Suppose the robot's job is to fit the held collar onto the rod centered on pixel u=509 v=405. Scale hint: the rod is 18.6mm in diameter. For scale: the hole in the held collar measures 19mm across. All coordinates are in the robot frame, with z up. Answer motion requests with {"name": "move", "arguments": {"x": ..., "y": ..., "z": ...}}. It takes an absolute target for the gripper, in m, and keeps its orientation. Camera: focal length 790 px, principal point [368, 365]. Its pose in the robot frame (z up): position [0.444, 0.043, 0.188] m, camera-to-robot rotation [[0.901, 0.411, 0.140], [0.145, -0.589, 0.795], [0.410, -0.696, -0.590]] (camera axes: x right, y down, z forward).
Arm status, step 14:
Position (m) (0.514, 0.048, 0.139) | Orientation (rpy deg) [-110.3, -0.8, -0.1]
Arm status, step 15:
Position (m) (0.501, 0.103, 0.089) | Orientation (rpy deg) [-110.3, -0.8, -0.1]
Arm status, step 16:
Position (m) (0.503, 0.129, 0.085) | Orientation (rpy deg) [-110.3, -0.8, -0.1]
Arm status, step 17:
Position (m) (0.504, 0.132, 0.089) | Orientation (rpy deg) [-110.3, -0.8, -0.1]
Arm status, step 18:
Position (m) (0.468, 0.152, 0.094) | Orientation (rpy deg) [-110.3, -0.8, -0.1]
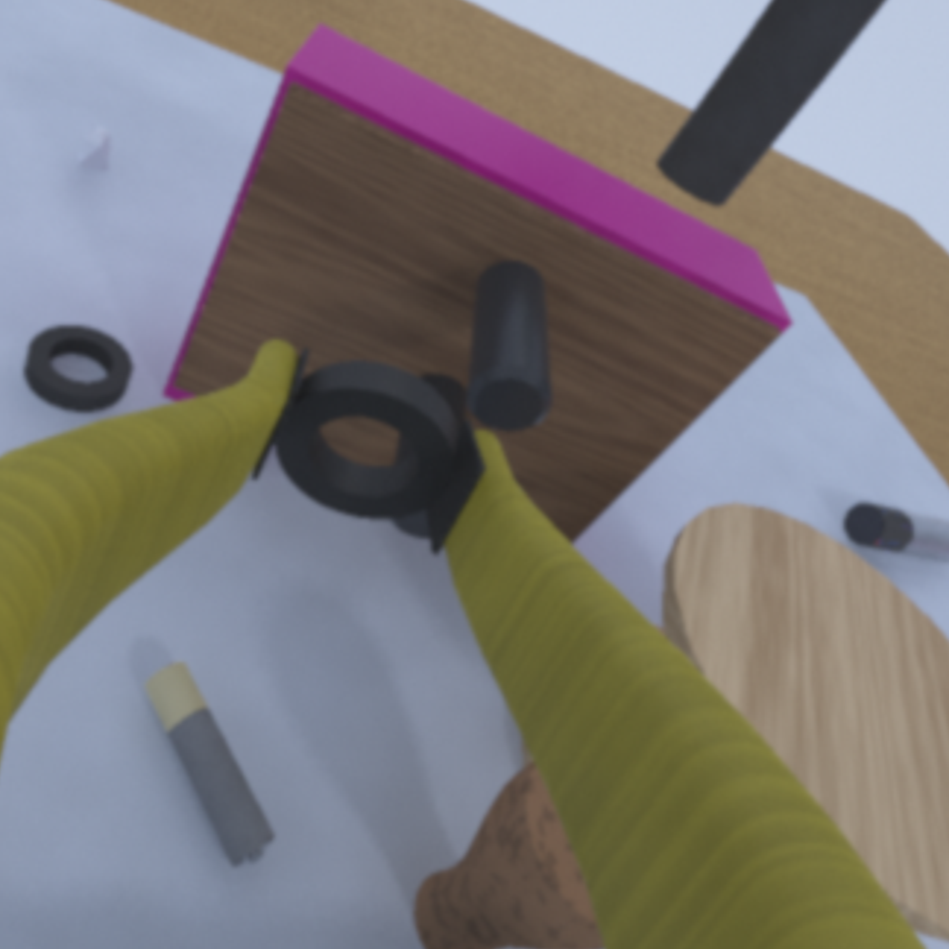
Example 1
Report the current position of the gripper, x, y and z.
(0.468, 0.152, 0.094)
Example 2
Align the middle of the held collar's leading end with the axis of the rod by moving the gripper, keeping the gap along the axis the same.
{"name": "move", "arguments": {"x": 0.498, "y": 0.152, "z": 0.091}}
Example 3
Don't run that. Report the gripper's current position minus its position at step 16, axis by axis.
(-0.035, 0.023, 0.009)
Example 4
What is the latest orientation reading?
[-110.3, -0.8, -0.1]
